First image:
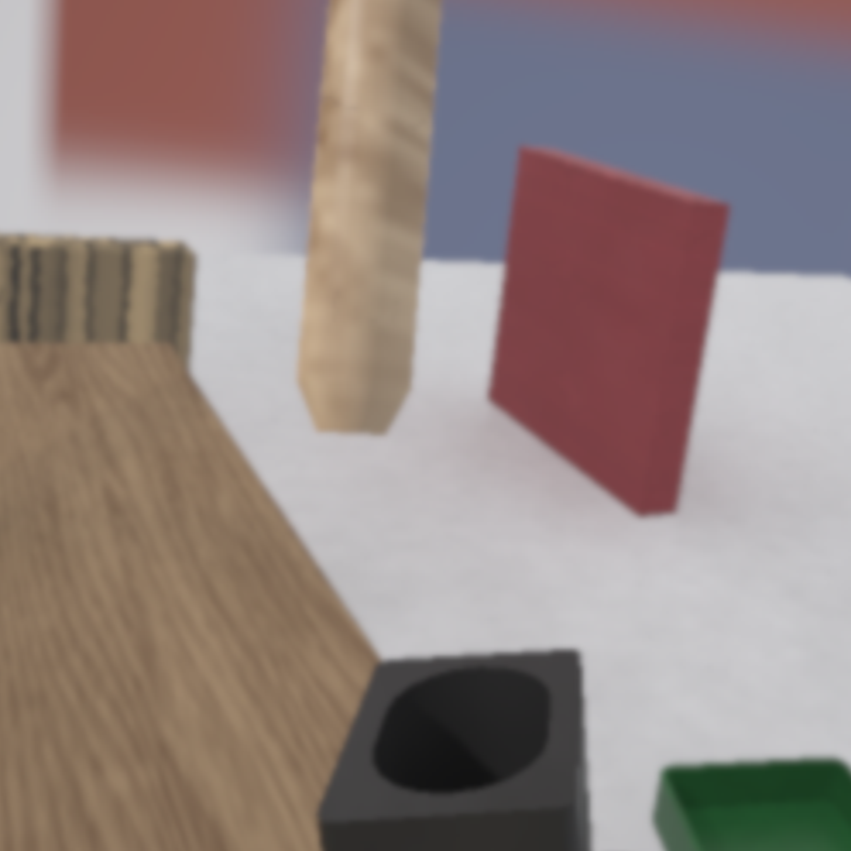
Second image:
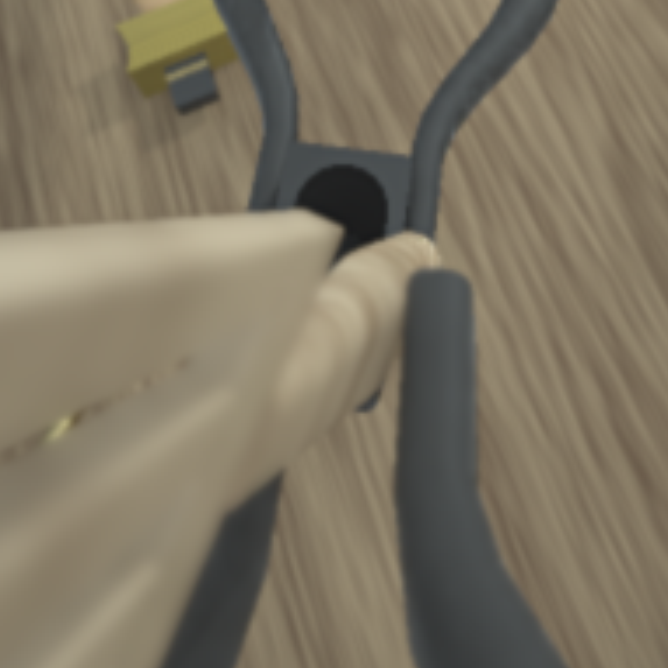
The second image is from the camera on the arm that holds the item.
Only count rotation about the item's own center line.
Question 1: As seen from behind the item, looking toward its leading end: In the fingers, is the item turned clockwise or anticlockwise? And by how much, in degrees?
clockwise, 25 degrees

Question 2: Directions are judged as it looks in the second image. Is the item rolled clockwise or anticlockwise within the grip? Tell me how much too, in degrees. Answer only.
clockwise, 25 degrees

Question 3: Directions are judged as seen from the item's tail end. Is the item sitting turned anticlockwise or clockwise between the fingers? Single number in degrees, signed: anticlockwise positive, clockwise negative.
-25

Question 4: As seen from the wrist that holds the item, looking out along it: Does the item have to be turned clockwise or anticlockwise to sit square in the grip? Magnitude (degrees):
anticlockwise, 25 degrees
